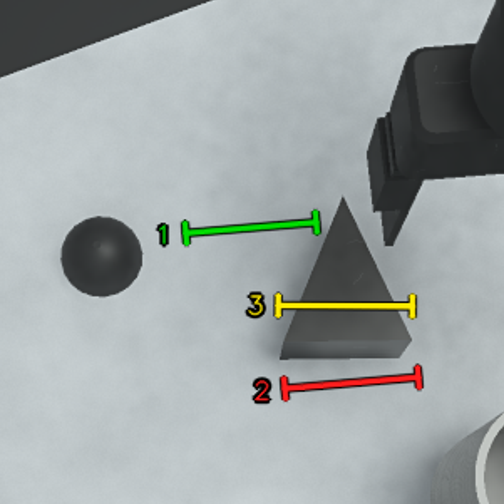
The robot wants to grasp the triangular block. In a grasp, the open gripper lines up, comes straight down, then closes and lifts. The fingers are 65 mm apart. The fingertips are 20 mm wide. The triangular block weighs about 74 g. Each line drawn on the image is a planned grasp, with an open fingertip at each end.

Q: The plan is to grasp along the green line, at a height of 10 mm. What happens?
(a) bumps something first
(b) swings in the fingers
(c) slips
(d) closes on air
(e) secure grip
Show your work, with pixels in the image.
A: Open fingertips: [185, 233] and [316, 222]
Way in: clear.
Between the pads: nothing. They close 8 mm to the side of it.
Answer: d
